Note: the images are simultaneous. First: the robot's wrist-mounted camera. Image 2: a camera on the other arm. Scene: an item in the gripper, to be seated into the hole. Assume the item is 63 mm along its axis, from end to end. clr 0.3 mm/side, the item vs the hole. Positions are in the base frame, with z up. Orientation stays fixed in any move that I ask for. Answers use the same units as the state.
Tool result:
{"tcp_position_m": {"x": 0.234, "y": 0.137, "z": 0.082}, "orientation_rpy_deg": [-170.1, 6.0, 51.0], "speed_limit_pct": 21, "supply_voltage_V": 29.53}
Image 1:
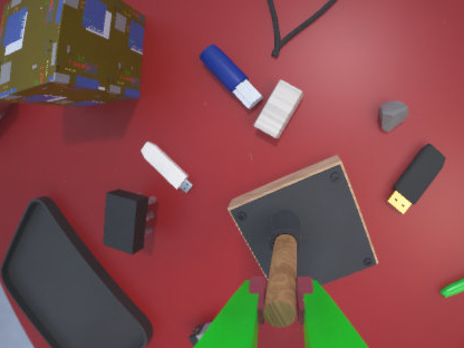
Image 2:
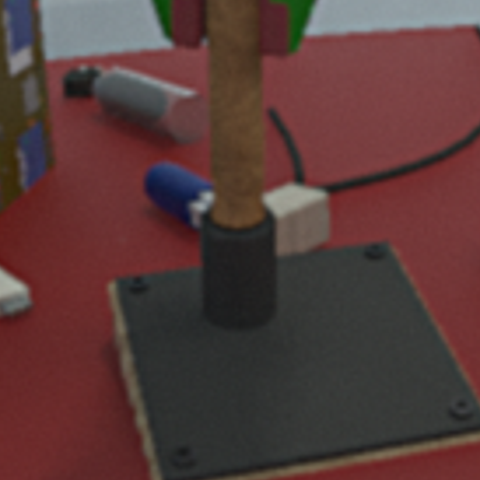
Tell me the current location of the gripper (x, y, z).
{"x": 0.234, "y": 0.137, "z": 0.082}
